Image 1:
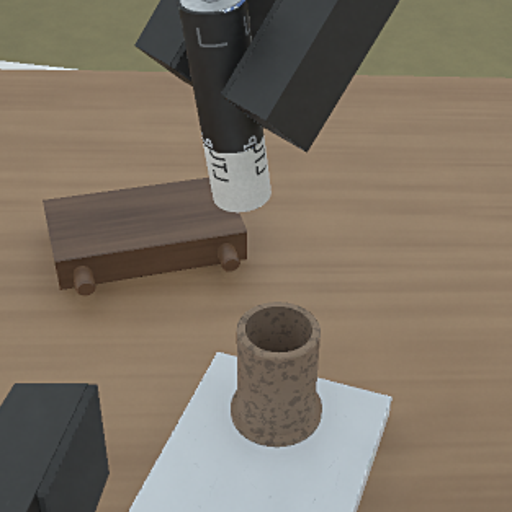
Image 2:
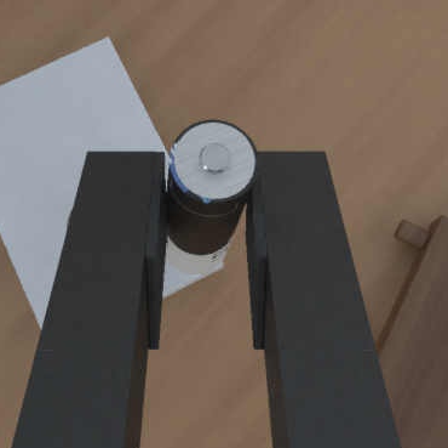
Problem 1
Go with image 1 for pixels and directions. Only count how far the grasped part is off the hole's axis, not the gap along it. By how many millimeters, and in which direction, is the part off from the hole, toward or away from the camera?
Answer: 21 mm away from the camera
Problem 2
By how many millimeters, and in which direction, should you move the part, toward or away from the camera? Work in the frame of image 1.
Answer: 21 mm toward the camera
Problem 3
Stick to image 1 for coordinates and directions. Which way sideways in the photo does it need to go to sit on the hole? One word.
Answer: right
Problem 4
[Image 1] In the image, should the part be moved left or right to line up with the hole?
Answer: Right
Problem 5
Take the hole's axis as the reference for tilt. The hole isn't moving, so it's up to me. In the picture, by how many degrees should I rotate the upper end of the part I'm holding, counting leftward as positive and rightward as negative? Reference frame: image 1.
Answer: -7°
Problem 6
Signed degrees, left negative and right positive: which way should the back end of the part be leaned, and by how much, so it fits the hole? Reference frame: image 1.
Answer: +7°
